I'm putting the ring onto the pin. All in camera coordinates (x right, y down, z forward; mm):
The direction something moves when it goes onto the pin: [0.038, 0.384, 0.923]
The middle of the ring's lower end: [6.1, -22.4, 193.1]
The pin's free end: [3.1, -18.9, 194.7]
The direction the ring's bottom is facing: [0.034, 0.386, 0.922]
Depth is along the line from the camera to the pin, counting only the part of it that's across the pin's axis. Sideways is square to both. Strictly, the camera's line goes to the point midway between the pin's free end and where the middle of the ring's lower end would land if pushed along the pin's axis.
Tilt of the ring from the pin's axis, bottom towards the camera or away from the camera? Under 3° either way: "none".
none

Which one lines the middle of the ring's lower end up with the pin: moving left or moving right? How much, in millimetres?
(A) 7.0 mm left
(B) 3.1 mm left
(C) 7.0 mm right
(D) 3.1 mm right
B

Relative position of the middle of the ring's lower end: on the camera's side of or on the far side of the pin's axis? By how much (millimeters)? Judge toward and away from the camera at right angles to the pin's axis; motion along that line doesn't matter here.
Far side, 2.6 mm

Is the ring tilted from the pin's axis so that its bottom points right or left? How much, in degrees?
Left, 0.2°
